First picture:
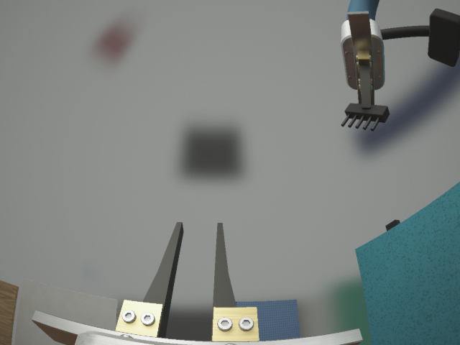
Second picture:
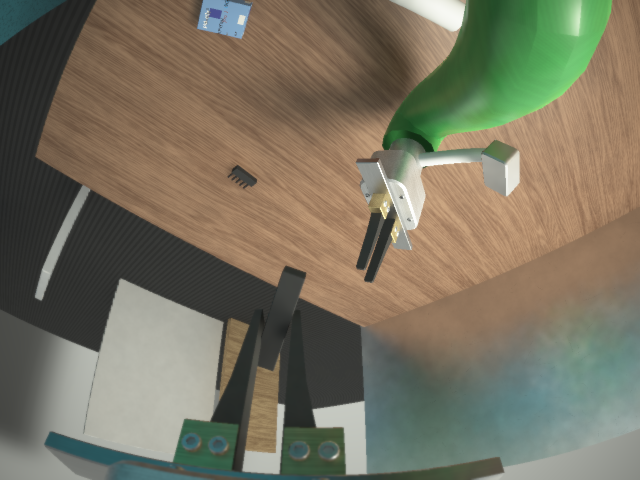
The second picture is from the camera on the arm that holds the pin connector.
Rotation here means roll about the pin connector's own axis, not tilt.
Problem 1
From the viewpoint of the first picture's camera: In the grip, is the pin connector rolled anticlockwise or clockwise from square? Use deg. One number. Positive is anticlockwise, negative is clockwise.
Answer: 19
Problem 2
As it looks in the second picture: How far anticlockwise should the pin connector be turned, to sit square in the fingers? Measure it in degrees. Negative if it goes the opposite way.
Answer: 19
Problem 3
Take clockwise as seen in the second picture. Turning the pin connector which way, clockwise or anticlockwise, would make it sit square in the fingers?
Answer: Anticlockwise
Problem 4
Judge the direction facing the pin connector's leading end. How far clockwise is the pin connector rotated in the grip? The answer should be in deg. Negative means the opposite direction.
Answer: -19
